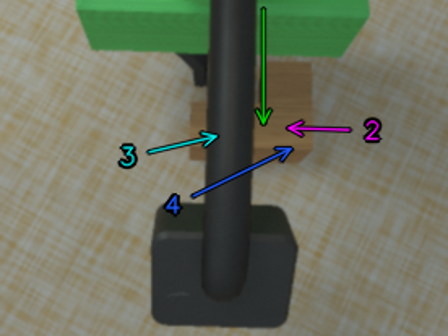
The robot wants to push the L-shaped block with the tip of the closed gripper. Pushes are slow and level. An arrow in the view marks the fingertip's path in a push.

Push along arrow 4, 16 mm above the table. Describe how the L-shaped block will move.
It slides, and turns counterclockwise by about 10° (seen from above).

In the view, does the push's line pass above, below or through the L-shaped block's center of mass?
Below it

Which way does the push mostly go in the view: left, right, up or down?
right
